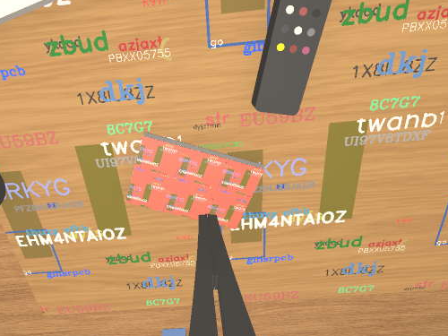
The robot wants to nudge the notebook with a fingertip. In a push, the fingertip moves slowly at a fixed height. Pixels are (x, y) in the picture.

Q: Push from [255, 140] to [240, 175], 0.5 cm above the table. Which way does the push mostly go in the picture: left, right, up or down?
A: down

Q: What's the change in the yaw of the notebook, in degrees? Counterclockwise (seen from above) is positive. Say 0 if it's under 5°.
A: -12
